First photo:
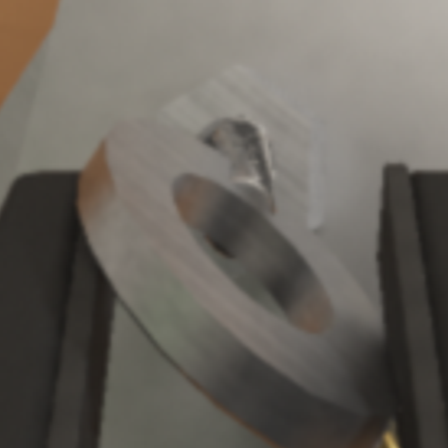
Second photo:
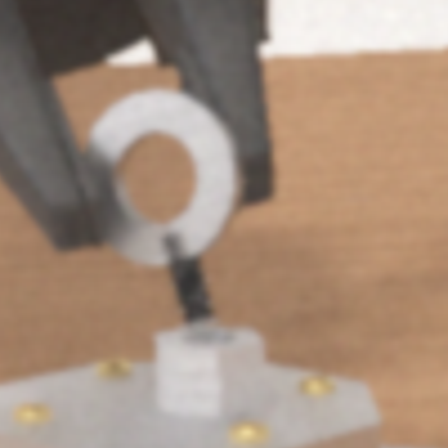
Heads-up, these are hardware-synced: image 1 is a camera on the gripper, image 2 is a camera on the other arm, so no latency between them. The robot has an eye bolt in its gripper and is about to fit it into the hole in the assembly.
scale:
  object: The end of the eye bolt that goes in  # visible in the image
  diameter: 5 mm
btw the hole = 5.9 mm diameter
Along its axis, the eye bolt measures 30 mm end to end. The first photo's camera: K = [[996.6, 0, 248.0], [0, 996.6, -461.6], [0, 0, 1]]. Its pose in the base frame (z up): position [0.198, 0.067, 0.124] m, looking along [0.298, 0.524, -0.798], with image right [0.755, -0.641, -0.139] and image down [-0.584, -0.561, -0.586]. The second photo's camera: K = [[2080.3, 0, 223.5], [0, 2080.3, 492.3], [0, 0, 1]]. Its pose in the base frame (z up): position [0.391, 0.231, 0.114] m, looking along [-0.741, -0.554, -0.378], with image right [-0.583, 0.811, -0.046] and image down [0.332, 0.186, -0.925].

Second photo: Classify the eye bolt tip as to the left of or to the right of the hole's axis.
Left
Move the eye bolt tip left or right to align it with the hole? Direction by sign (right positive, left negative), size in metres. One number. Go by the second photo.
+0.0009
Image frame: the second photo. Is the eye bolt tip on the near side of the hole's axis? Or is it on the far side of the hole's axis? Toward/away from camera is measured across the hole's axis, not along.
Near side
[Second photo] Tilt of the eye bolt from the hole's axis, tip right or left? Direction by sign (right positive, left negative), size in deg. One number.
+15
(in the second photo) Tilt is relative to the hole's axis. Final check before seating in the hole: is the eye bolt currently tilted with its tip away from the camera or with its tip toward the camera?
It is tilted with its tip 16° toward the camera.
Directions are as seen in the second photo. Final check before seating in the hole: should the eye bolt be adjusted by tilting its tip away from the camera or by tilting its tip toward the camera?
It should be adjusted by tilting its tip 16° away from the camera.
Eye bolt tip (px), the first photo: (240, 150)
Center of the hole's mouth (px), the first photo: (229, 169)
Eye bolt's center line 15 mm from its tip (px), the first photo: (238, 240)
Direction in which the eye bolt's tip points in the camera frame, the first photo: [0.00, 0.22, 0.97]
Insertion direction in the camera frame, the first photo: [0.20, 0.50, 0.84]
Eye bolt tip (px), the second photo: (201, 325)
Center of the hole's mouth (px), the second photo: (208, 338)
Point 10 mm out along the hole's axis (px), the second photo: (208, 259)
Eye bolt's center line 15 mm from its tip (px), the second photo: (169, 209)
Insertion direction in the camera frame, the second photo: [0.01, 0.96, 0.28]
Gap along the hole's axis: 0.0019 m
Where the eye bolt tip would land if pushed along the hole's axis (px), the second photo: (201, 340)
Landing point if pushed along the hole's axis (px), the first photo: (245, 150)
